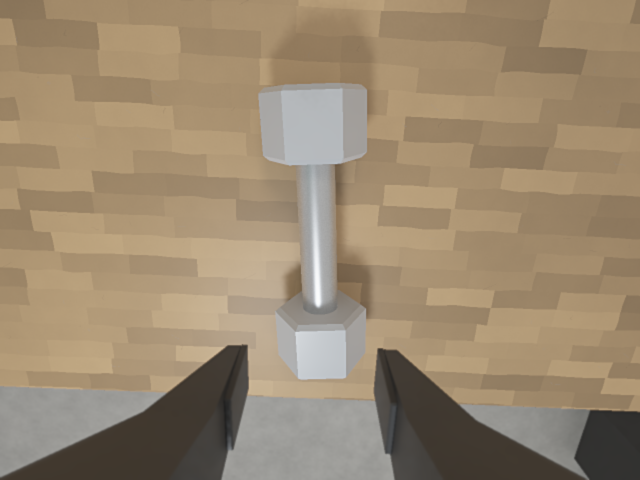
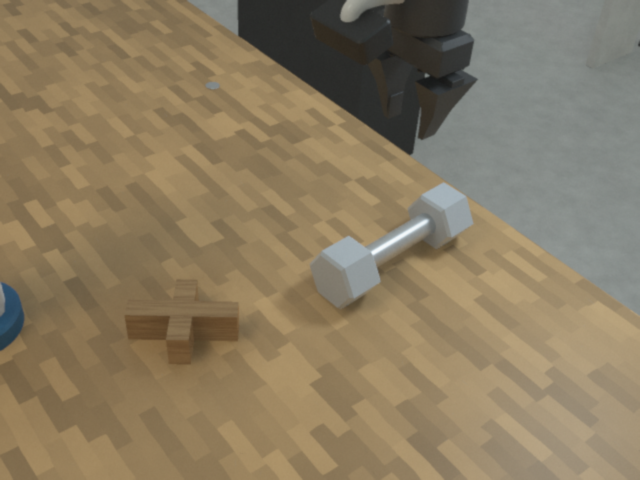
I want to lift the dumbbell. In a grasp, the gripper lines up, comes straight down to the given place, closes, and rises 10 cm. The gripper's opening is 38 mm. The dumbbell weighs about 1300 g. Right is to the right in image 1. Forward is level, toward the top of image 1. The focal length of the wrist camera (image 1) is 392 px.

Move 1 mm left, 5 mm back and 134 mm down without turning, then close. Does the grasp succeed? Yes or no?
No

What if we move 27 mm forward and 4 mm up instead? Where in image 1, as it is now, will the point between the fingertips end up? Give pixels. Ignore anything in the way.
(311, 293)

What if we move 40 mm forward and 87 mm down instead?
(314, 181)

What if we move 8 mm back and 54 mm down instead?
(314, 305)

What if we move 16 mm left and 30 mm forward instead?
(253, 274)

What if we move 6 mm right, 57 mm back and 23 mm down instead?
(328, 451)

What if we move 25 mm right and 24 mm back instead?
(391, 431)

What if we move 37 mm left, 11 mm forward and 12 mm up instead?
(171, 360)
